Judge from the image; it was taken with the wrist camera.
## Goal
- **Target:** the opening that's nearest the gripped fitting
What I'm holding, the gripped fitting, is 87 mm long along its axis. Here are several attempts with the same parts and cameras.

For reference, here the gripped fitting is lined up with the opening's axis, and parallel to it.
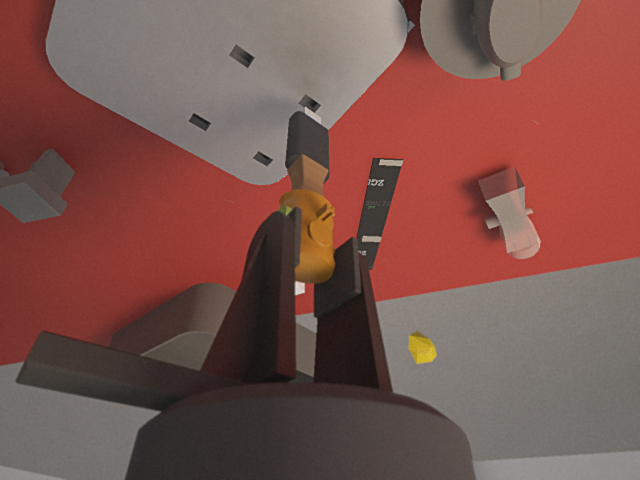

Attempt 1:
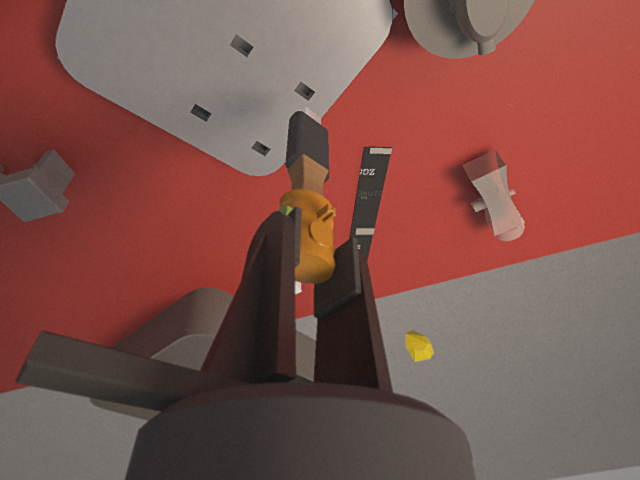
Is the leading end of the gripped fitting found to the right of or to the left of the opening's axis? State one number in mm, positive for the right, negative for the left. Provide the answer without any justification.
+1.1
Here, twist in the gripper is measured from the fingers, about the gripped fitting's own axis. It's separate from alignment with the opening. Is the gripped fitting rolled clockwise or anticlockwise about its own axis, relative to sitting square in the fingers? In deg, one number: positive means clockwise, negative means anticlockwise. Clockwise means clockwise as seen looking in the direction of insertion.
+2
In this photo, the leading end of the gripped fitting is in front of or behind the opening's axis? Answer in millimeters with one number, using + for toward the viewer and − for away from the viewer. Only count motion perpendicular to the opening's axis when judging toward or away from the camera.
+1.0
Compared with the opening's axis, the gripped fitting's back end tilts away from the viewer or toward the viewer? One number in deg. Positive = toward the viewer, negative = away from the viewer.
-5
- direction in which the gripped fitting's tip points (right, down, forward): [0.00, -0.77, 0.64]

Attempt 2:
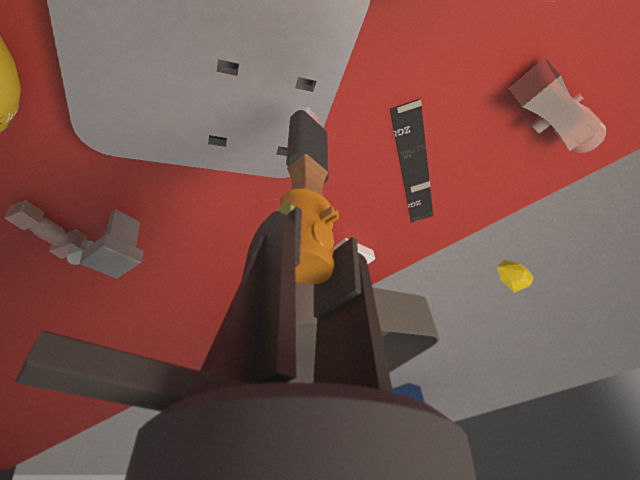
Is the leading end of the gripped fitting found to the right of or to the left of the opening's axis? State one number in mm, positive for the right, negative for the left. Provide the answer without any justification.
-1.4
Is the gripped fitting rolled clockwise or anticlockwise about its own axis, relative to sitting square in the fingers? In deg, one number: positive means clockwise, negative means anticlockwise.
+9
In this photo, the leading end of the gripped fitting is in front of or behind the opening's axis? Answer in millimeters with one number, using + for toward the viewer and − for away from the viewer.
-4.3
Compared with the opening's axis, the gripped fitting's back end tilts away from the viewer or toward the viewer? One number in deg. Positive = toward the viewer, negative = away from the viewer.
+4
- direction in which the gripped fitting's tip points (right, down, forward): [0.00, -0.77, 0.64]

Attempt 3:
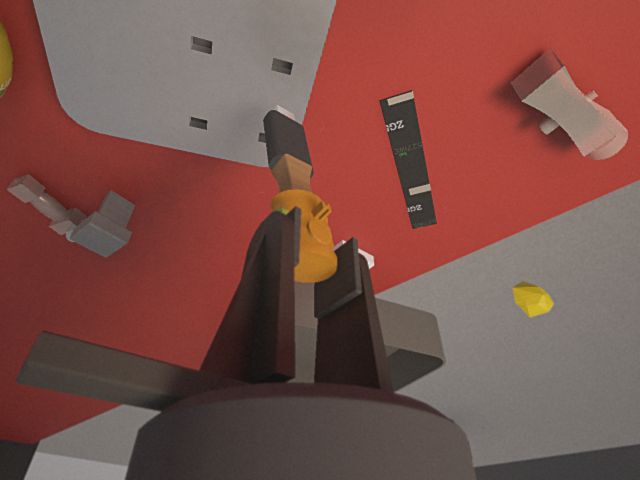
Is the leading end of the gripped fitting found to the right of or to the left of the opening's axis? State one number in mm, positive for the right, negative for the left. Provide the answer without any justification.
+2.5
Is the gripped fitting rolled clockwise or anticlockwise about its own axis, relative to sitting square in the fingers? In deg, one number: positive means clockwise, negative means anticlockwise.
0
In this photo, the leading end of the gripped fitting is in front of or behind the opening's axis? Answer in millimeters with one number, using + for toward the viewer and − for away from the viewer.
-11.4
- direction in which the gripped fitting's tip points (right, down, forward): [-0.16, -0.77, 0.62]

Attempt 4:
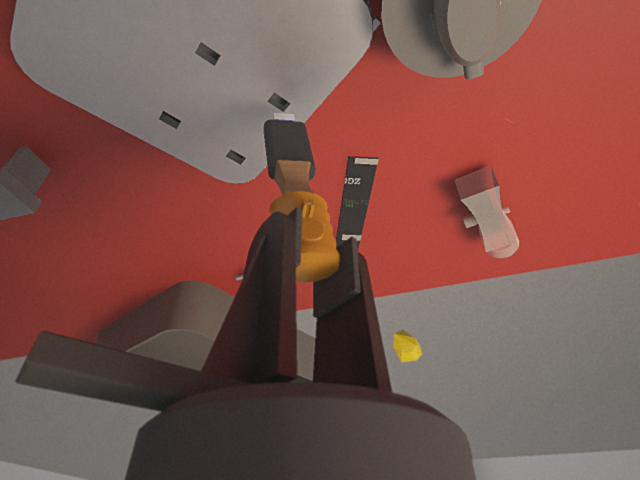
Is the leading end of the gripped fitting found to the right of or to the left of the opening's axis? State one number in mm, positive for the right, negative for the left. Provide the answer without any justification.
+2.7
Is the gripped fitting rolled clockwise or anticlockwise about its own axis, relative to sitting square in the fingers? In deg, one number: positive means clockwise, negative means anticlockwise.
-28
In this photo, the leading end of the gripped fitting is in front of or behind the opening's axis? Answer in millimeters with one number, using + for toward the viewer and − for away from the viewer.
-1.0
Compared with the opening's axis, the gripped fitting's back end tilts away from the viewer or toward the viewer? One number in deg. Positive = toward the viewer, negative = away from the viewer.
+3
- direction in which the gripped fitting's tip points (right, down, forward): [-0.16, -0.75, 0.64]

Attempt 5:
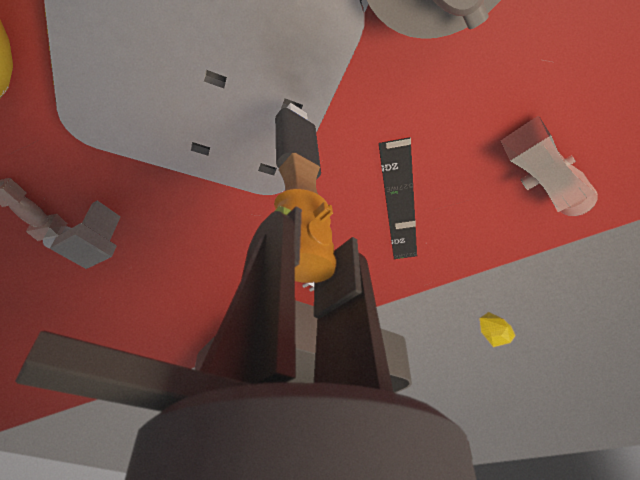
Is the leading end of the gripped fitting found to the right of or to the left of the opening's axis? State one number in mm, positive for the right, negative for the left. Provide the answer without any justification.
+1.6
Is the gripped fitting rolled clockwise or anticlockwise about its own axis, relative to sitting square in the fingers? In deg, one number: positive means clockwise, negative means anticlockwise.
0
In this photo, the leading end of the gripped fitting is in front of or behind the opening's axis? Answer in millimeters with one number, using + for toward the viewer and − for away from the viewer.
+3.9
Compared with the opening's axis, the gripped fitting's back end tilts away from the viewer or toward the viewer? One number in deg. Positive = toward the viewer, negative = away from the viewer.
-1
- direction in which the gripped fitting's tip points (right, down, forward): [-0.08, -0.78, 0.62]

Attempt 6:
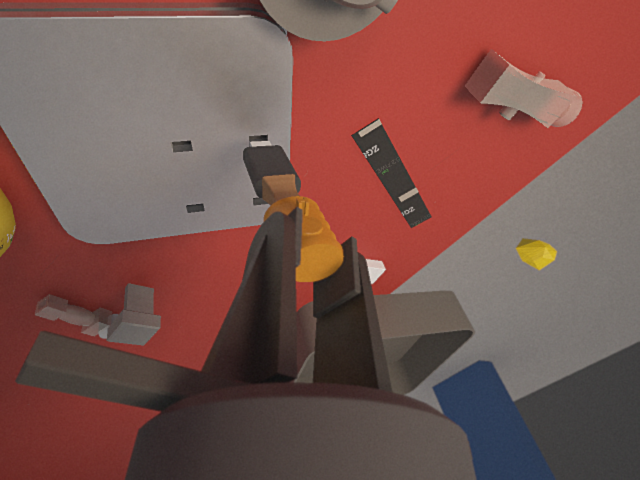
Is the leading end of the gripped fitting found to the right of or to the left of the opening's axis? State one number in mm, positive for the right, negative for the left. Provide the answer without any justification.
-0.3
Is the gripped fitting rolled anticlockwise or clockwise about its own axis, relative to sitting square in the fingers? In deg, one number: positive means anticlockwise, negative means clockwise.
+33
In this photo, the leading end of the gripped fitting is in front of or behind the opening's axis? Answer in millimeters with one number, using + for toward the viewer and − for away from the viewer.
+3.6
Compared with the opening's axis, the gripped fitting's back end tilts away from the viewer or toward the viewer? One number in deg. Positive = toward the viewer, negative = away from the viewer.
+10
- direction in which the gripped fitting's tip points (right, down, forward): [-0.31, -0.60, 0.73]

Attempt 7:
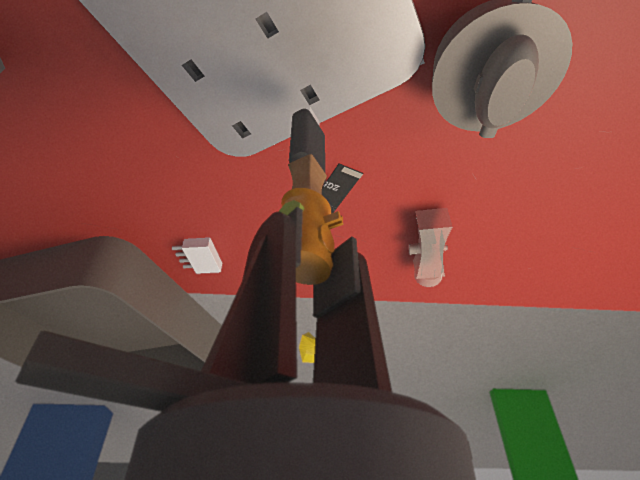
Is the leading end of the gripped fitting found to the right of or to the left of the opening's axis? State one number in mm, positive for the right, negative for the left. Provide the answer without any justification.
0.0
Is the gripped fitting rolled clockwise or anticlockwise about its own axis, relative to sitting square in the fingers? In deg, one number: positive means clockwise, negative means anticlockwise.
+23
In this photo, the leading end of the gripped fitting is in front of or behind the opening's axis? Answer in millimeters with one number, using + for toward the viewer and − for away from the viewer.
0.0
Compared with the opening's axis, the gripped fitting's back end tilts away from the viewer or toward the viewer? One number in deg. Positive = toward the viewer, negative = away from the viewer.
0
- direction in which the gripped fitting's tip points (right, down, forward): [0.00, -0.77, 0.64]
